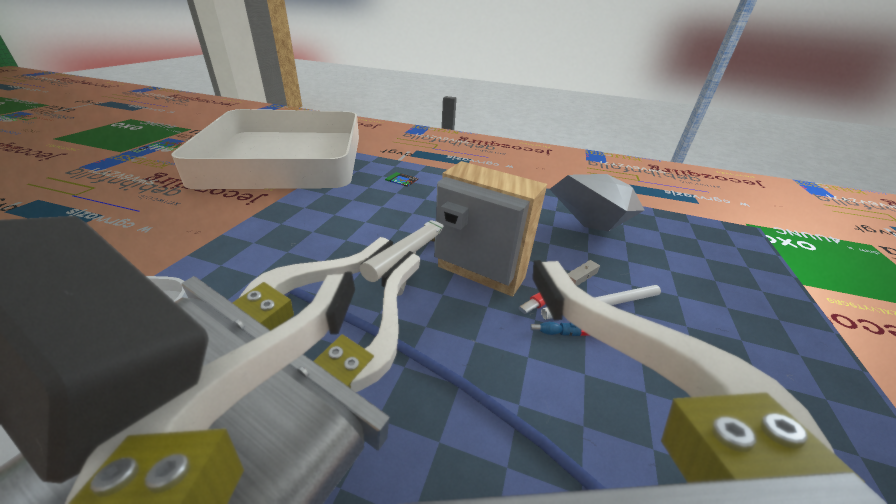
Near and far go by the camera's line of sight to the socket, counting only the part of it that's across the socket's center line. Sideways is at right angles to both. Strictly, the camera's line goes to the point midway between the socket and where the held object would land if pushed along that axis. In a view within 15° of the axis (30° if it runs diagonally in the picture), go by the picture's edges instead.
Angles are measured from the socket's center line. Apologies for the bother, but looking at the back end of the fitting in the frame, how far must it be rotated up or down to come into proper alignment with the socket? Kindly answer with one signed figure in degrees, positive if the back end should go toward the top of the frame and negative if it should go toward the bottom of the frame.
-3°

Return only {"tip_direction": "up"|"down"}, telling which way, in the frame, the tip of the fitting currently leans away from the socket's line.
{"tip_direction": "down"}

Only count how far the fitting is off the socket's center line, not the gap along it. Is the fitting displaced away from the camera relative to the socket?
Yes

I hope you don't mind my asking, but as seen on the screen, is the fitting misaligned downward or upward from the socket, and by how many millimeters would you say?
Upward, 1.3 mm

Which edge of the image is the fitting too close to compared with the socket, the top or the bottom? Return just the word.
top

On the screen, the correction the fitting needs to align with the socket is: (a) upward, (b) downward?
(b) downward

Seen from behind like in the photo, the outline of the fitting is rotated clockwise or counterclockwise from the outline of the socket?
clockwise

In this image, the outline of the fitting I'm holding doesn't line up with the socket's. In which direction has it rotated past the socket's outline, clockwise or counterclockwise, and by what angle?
Clockwise, 8°.

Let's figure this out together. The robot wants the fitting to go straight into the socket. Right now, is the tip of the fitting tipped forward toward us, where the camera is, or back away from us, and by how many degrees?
Back away from us, 5 degrees.

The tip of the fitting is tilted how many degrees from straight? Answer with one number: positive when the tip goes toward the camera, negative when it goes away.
-5°
